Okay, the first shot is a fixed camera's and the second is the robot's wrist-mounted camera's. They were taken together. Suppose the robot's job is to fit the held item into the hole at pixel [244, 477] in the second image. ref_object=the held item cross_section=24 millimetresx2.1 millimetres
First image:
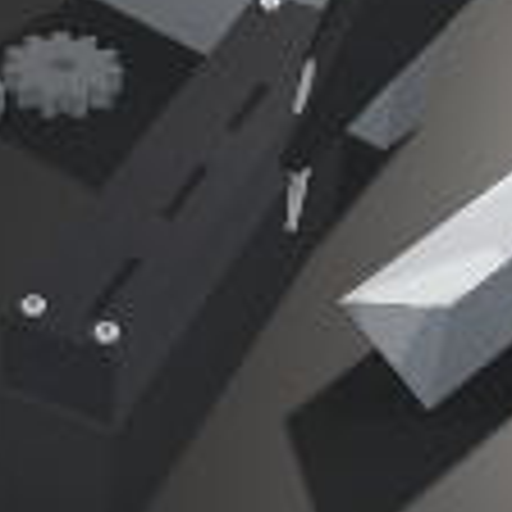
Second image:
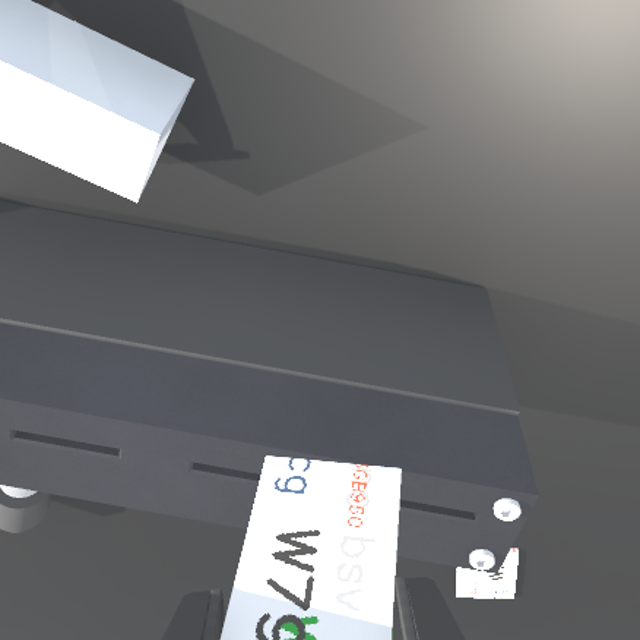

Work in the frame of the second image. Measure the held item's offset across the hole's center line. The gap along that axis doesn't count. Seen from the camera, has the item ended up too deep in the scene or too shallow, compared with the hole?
Too shallow
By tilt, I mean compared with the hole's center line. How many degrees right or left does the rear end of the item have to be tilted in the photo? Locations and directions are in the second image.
5° right.
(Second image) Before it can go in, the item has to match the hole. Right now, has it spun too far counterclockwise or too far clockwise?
counterclockwise
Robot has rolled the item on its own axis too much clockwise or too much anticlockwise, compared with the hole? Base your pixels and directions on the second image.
anticlockwise
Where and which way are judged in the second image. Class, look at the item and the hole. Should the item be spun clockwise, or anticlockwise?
clockwise
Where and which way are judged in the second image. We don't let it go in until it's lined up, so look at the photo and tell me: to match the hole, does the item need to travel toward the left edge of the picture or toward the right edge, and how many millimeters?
Toward the left edge, 17 mm
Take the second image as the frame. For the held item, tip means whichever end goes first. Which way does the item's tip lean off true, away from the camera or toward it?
Toward
